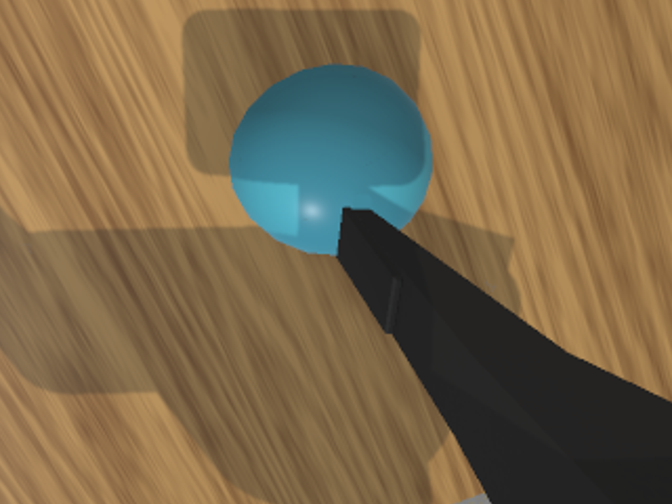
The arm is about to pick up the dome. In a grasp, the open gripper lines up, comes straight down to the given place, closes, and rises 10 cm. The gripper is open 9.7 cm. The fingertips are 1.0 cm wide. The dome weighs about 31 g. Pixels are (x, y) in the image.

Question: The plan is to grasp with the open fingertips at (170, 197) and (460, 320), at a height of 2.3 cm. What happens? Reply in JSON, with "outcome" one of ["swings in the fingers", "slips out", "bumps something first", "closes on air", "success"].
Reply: {"outcome": "closes on air"}
